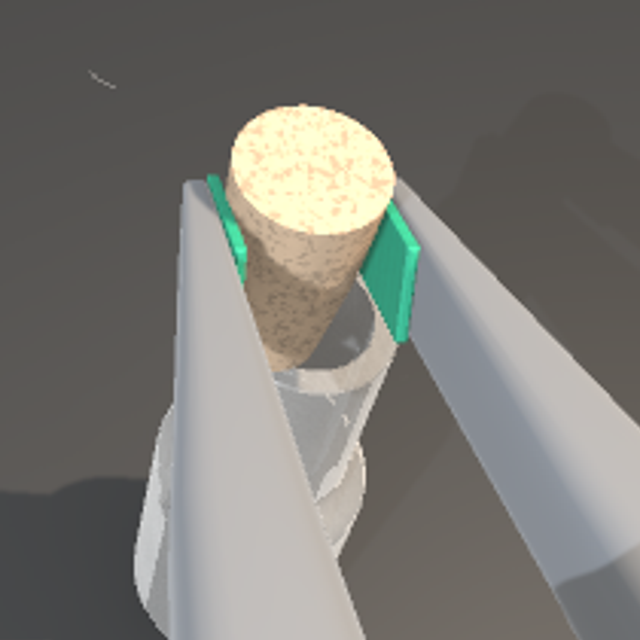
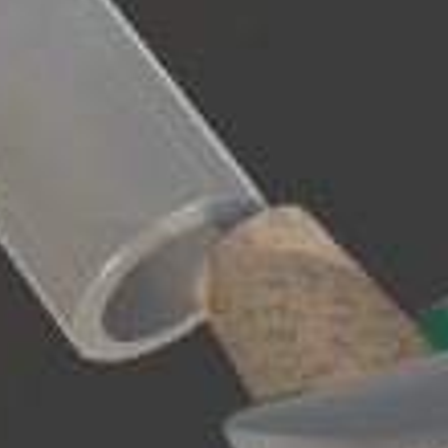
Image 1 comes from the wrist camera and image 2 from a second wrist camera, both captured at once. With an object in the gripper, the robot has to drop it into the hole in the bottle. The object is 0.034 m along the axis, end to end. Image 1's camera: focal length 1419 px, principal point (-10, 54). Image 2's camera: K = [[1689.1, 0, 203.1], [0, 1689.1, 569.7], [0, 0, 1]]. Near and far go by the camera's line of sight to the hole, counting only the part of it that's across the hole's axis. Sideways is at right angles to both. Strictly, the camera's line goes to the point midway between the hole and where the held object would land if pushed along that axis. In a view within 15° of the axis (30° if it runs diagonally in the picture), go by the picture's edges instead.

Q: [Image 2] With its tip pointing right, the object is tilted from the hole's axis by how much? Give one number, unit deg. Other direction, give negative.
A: 0
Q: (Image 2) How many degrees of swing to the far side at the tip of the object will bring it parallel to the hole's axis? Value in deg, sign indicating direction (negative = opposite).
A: 0
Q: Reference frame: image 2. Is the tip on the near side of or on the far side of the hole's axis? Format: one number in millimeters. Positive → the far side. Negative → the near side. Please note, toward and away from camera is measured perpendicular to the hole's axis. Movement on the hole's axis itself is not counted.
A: -0.9
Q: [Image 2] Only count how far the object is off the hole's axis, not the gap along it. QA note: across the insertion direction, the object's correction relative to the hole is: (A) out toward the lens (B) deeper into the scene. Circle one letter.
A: B
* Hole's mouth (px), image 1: (308, 311)
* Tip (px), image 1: (265, 324)
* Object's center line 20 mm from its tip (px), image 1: (291, 237)
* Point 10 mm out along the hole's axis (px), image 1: (321, 270)
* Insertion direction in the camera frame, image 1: [-0.01, 0.67, 0.74]
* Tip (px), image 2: (250, 254)
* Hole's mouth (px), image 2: (175, 282)
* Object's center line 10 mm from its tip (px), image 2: (306, 329)
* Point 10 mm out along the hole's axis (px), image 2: (230, 356)
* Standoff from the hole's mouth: 3.0 mm
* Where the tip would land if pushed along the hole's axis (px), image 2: (233, 232)
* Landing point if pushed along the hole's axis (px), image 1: (262, 336)
